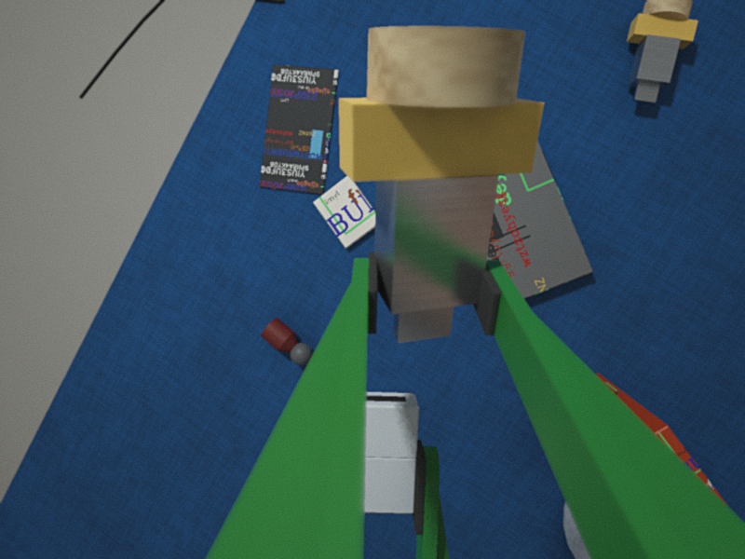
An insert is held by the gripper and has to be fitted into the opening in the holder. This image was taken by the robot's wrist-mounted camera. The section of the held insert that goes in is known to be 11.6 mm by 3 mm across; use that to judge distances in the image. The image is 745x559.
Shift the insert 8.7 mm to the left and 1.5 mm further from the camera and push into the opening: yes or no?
No. Swing the insert's tail end 21 degrees further from the camera, pivoting on its tip. Twist it 15 degrees clockwise, as seen from its tail end. Then make that move, and guide it straight in.
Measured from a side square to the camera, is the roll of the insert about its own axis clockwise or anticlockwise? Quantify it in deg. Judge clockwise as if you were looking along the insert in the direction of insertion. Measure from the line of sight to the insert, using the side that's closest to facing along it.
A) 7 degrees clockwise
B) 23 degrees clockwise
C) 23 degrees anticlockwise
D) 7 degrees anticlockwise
C
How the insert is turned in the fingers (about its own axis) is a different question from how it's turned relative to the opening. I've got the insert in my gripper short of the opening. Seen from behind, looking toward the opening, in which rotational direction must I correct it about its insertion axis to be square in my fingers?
Clockwise
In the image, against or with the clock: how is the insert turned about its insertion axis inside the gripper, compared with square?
against the clock
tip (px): [421, 335]
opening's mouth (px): [378, 398]
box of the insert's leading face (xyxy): [394, 328, 448, 343]
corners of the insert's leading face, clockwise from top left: [394, 335], [443, 328], [448, 336], [398, 343]
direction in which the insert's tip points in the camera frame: [-0.02, 0.89, 0.45]
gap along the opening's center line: 14.6 mm
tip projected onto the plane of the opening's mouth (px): [418, 403]
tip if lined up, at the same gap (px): [380, 332]
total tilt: 21 degrees
